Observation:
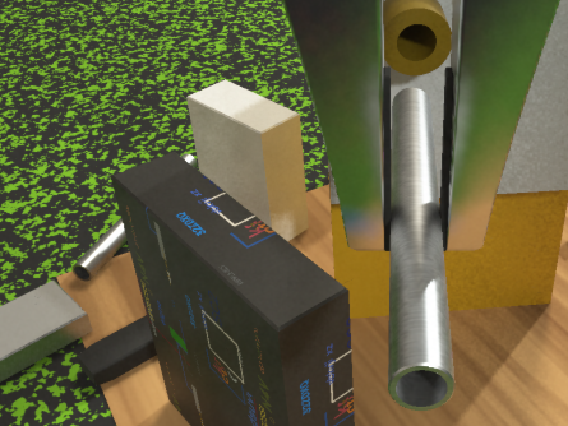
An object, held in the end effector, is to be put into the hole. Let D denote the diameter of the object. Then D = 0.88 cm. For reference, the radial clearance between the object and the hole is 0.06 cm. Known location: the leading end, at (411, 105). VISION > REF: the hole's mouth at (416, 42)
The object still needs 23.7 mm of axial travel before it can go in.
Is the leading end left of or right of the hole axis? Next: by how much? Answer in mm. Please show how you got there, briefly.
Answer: Leading end at (411, 105), hole at (416, 42)
Gap along the axis ≈ 23.7 mm
Pushed straight in, it lands at (399, 59)
Its miss has a component of 20.9 px left
Scale that way ≈ 4.01 px/mm
Offset = 20.9 / 4.01 = 5.2 mm
Answer: Left, 5.2 mm

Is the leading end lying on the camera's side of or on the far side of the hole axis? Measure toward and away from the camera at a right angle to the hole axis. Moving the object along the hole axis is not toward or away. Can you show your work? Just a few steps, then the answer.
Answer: Leading end at (411, 105), hole at (416, 42)
Gap along the axis ≈ 23.7 mm
Pushed straight in, it lands at (399, 59)
Its miss has a component of 11.3 px away from the camera
Scale that way ≈ 3.67 px/mm
Offset = 11.3 / 3.67 = 3.1 mm
Answer: Far side

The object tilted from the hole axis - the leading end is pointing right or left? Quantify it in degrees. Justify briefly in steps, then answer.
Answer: Leading end at (411, 105)
50 mm back along its center line: (416, 230)
If it were straight, that would be at (447, 244)
The difference has a component of 26.1 px left
At about 5.82 px/mm, that's 26.1 / 5.82 = 4.5 mm
Its rear end leans asin(4.5 / 50) = 5° that way, so its leading end points right
Answer: Right, 5°

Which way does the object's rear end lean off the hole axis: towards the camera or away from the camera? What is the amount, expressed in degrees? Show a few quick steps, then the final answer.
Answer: If it were straight, the object would be seen about 30° from end-on
It's seen about 25° from end-on
Its rear end leans 30 - 25 = 5° towards the camera, so its leading end points away from the camera
Answer: Towards, 5°

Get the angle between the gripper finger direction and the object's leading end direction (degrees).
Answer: 90°

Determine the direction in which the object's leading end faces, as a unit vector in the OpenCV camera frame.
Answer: [-0.01, -0.53, 0.84]
